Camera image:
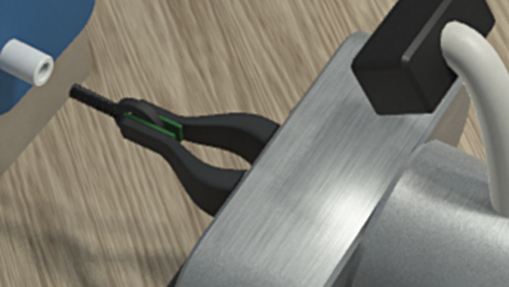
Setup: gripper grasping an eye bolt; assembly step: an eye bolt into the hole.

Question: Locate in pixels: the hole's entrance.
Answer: (44, 71)
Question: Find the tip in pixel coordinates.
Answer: (72, 90)
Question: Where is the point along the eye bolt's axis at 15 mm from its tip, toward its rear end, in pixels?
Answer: (106, 106)
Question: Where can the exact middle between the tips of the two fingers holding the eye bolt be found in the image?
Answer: (128, 116)
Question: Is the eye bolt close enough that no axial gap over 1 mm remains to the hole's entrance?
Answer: No
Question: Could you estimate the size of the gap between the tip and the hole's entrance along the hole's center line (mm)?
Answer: 13
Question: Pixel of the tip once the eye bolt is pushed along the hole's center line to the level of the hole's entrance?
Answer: (44, 76)
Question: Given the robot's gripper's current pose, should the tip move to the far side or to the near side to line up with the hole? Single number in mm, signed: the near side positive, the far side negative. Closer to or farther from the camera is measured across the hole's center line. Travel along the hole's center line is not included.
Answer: 2
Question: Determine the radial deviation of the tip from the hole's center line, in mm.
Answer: 3
